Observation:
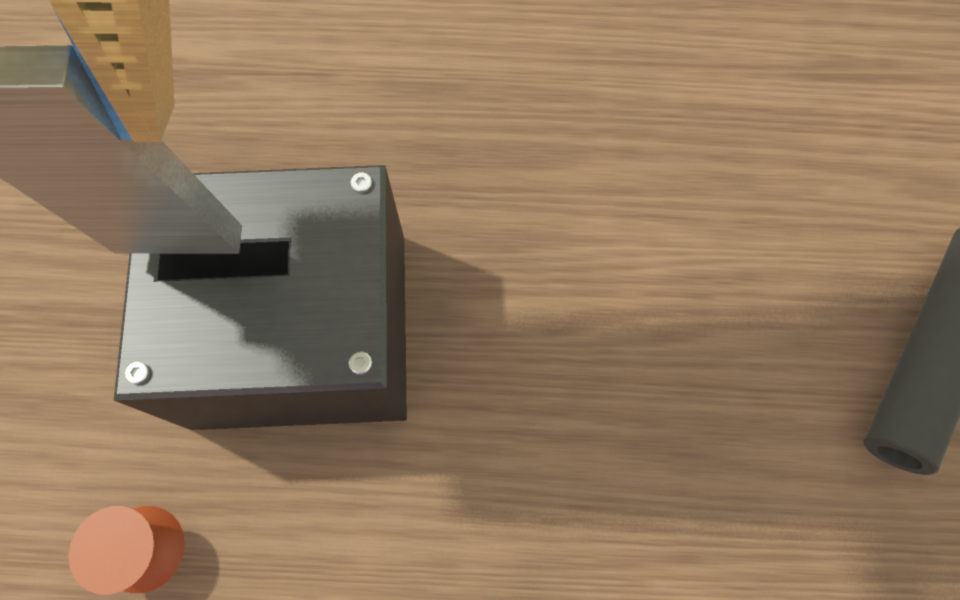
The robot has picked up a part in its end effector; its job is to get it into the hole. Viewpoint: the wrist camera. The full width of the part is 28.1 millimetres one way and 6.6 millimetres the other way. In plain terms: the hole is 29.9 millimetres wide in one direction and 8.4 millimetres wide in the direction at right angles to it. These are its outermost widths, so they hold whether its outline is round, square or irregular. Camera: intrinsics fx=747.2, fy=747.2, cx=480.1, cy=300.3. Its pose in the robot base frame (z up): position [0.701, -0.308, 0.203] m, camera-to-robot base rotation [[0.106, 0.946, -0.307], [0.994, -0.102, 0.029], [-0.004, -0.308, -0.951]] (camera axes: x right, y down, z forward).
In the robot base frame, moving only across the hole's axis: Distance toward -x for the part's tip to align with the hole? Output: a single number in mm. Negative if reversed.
-3
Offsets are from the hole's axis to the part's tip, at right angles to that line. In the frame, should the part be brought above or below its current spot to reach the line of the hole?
Below
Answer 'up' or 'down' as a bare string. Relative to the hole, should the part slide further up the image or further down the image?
down
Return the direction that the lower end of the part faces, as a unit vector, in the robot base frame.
[-0.02, 0.05, -1.00]
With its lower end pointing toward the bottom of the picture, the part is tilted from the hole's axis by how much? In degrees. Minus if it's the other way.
-1
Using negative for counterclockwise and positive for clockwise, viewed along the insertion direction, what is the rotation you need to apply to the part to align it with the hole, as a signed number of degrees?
-4°
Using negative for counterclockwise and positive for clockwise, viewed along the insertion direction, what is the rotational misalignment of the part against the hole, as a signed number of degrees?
+4°
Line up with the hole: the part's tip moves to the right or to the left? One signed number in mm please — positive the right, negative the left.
7
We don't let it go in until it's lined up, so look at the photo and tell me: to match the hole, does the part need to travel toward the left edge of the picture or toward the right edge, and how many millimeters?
Toward the right edge, 7 mm
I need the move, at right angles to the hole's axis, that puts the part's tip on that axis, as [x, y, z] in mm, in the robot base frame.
[2.5, 7.2, 0.0]
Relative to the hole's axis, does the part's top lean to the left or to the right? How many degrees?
Left, 3°
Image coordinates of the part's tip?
[178, 239]
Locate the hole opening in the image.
[222, 259]
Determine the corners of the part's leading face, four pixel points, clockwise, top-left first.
[119, 226], [242, 225], [239, 253], [115, 253]
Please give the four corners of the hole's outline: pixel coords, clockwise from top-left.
[159, 245], [288, 239], [287, 273], [156, 279]
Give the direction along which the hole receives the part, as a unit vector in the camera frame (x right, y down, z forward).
[0.00, 0.31, 0.95]
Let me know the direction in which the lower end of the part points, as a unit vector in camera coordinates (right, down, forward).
[0.05, 0.28, 0.96]
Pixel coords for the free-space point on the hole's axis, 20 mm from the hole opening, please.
[190, 224]
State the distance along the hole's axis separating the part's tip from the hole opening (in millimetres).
7 mm
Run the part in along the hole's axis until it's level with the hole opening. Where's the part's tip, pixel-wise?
[191, 252]
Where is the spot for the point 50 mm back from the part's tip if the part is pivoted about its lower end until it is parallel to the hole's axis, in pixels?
[56, 117]
